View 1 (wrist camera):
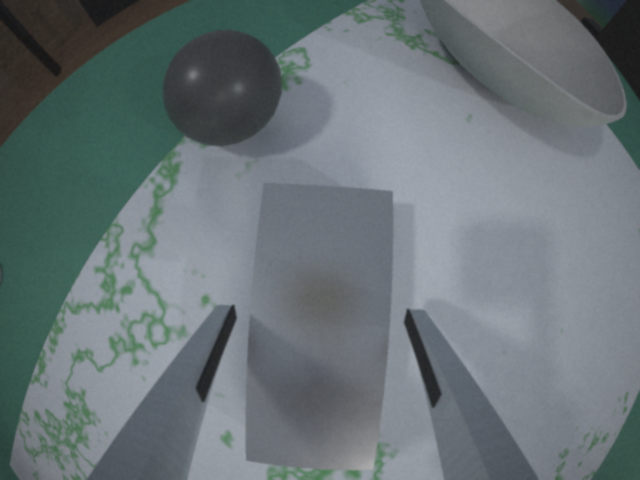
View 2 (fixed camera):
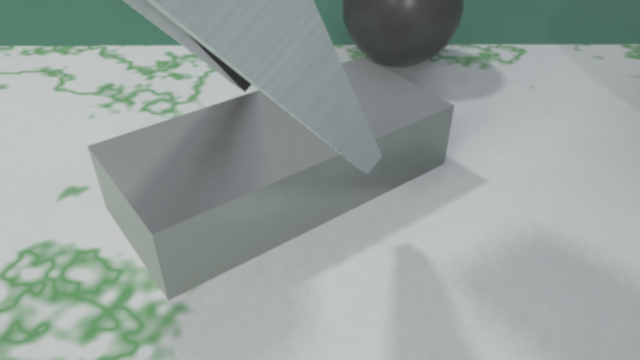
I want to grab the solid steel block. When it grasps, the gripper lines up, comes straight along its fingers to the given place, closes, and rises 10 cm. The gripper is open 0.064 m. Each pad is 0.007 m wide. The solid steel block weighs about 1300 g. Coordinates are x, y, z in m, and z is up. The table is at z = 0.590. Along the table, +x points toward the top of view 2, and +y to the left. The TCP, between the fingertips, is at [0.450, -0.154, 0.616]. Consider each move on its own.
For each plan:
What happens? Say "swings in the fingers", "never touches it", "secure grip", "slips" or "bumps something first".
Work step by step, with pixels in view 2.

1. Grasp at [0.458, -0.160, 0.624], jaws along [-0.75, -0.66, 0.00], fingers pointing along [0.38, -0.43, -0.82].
Open fingertips: [265, 58] and [384, 122]
Their height above the table: 0.034 m
Way in: clear.
Between the pads: nothing. They close 0.007 m short of it.
Answer: never touches it

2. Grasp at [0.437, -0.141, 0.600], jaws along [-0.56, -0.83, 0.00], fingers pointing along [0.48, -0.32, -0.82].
Open fingertips: [199, 147] and [342, 208]
Their height above the table: 0.010 m
Way in: a finger hits the solid steel block at [161, 128].
Answer: bumps something first

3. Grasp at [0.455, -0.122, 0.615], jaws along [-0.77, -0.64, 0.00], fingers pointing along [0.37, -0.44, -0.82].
Open fingertips: [171, 81] and [264, 150]
Their height above the table: 0.025 m
Way in: a finger hits the solid steel block at [254, 154].
Answer: bumps something first

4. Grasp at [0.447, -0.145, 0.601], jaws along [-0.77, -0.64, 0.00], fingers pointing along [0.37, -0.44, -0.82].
Open fingertips: [230, 122] and [335, 199]
Their height above the table: 0.011 m
Way in: clear.
The fingers overlap it by 0.021 m from their tips.
Width at the pads: 0.053 m
Once gripped, the pads press on it head-on.
Weight: about 1300 g
Center of mass: [283, 155]
The pads can hold that.
Answer: secure grip

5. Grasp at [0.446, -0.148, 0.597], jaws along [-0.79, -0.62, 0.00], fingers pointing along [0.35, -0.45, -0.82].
Open fingertips: [239, 132] and [340, 213]
Their height above the table: 0.007 m
Way in: clear.
The fingers overlap it by 0.026 m from their tips.
Width at the pads: 0.052 m
Once gripped, the pads press on it head-on.
Weight: about 1300 g
Center of mass: [283, 155]
The pads can hold that.
Answer: secure grip

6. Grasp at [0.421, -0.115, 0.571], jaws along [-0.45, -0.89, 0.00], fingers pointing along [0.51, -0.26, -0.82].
Open fingertips: [126, 239] and [270, 298]
Their height above the table: -0.019 m
Way in: a finger hits the table at [241, 296].
Answer: bumps something first
